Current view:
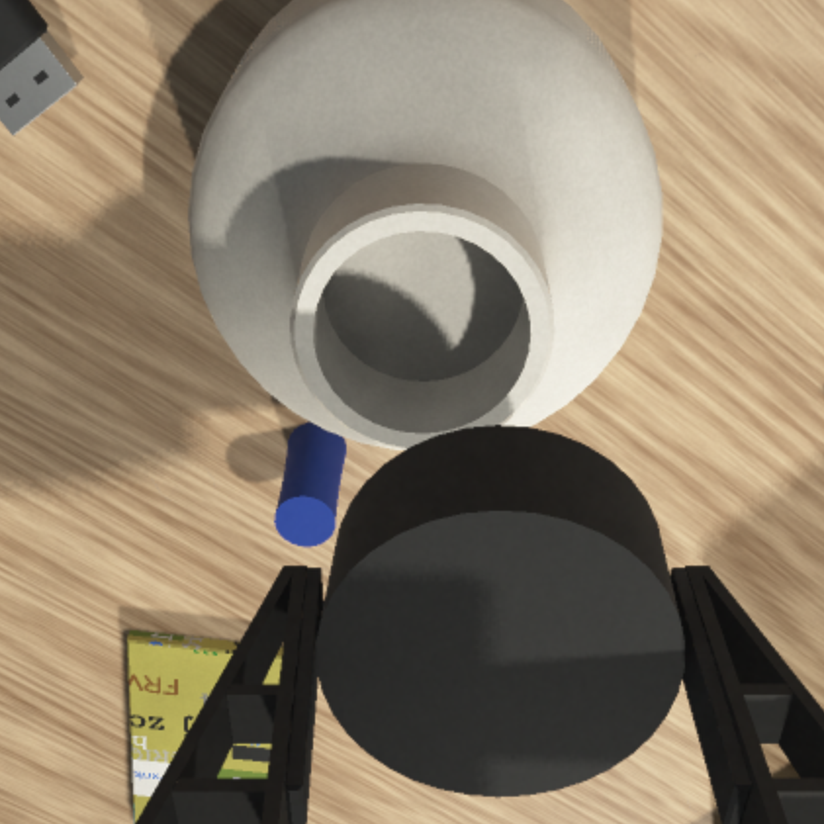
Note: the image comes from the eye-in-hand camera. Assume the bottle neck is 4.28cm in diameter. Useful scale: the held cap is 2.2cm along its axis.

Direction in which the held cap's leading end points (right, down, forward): [0.06, -0.59, 0.81]
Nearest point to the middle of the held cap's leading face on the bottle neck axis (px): (418, 465)
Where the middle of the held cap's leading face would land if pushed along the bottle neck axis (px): (487, 434)
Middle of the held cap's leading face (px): (496, 571)
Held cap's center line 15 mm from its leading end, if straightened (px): (501, 638)
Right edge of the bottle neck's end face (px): (549, 333)
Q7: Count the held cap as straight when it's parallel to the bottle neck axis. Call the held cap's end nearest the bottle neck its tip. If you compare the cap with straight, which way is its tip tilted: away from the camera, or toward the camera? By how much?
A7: Away from the camera, 3 degrees
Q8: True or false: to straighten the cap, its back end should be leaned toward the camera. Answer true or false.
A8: false
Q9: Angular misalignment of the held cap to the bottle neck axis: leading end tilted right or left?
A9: Right
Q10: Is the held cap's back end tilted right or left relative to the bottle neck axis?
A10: Left
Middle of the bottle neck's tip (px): (421, 338)
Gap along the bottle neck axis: 0.039 m
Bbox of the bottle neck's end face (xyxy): [294, 212, 548, 447]
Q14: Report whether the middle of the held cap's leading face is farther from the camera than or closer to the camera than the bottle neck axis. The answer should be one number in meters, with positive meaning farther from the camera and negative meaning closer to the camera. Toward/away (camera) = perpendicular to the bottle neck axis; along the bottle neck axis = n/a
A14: 0.018
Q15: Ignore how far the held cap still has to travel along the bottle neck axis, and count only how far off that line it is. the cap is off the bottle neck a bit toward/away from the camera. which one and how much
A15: away, 18 mm
